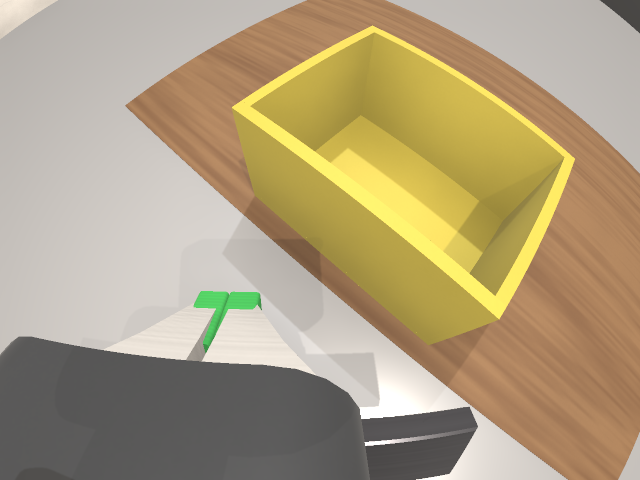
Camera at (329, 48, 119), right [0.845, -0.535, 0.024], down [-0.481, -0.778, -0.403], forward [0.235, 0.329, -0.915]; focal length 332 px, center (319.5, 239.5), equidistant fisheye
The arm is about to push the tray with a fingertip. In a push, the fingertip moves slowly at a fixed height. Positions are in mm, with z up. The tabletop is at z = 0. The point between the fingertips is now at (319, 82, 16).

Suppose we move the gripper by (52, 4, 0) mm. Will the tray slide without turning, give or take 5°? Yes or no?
Yes

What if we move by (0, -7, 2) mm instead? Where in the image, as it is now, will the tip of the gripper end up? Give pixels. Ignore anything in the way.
(240, 319)

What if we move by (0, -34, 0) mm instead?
(284, 392)

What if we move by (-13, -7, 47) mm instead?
(134, 304)

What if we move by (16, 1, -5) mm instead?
(274, 279)
